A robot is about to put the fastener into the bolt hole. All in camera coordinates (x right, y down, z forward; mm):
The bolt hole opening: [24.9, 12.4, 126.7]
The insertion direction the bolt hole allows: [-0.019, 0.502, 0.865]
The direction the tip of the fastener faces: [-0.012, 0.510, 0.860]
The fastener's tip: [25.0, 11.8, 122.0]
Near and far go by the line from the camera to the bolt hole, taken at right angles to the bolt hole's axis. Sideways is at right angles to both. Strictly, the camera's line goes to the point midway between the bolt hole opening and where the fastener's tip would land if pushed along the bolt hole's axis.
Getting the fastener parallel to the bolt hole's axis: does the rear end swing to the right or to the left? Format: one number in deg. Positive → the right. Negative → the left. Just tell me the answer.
0.7

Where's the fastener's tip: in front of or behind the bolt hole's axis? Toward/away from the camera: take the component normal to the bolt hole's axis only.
In front

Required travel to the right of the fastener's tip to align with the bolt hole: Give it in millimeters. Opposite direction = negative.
-1

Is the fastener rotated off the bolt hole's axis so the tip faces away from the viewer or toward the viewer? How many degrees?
Toward, 0.3°
